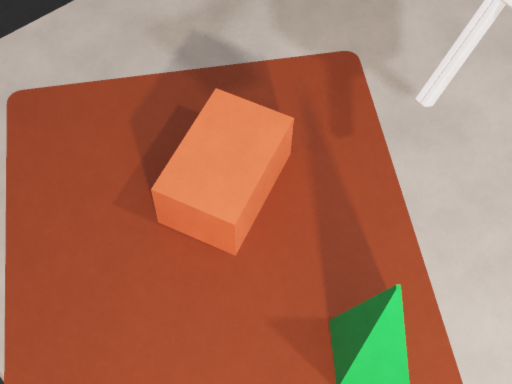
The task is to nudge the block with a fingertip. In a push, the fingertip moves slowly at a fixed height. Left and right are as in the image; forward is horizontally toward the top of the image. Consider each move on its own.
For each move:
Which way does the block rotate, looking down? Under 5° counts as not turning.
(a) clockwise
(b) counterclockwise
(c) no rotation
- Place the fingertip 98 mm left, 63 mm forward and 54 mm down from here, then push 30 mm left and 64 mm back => c
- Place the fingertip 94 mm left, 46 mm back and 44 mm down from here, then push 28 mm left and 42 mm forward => b
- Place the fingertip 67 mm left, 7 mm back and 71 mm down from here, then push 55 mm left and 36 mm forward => b
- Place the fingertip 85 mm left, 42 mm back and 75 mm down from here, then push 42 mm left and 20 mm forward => c
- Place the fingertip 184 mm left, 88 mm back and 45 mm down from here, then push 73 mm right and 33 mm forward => b
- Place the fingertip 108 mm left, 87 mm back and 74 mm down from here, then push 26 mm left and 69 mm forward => a
